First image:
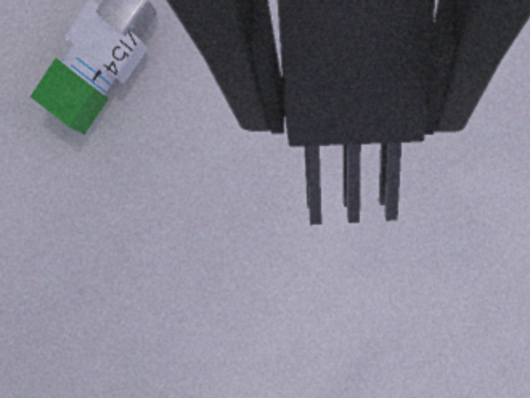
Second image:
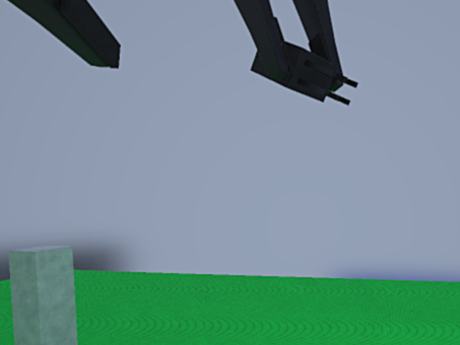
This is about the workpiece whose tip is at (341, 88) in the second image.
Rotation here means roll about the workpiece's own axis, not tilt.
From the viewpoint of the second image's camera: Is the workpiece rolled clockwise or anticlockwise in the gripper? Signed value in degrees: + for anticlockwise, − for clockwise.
-7
